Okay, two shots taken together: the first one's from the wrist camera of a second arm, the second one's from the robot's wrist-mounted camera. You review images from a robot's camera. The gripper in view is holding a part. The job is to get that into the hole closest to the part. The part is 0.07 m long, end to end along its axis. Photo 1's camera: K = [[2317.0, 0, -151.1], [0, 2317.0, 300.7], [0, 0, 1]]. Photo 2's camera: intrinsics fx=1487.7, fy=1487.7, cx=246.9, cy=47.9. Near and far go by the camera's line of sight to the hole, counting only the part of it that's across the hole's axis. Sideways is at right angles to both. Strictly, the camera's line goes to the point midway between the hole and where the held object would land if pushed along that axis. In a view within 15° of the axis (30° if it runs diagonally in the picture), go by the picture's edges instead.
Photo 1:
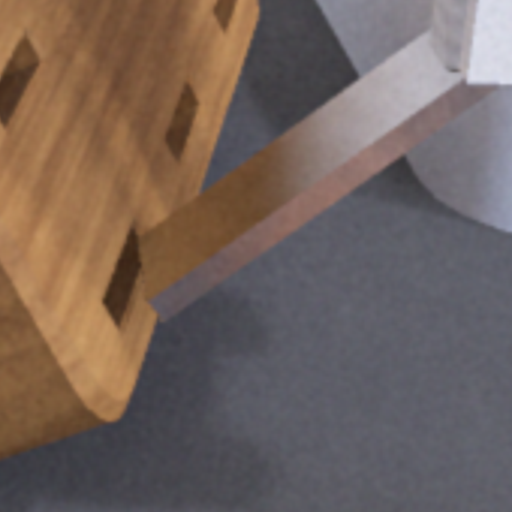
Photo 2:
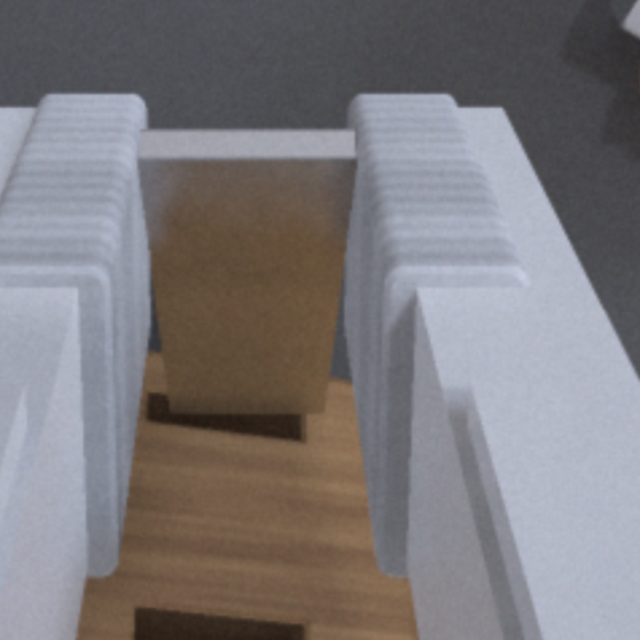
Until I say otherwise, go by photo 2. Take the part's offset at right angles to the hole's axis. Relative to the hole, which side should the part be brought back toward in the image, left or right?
Left
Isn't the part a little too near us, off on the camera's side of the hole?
No
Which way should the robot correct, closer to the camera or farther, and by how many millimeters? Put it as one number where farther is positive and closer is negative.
-1.4 mm
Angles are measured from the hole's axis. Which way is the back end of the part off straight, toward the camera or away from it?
Toward the camera, by 15.1°.
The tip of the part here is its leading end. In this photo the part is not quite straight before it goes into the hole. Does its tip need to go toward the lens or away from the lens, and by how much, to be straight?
Toward the lens, 15.1°
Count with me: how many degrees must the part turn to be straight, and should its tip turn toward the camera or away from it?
15.1 degrees, toward the camera.
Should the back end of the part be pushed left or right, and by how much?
Right, 9.1°
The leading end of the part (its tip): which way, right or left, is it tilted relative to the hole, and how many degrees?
Right, 9.1°
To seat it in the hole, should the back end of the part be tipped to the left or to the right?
right
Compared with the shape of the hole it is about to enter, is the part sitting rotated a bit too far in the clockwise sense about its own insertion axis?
No
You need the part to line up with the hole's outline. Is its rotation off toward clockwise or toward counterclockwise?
It's off toward counterclockwise.
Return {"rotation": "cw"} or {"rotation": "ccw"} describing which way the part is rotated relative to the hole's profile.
{"rotation": "ccw"}
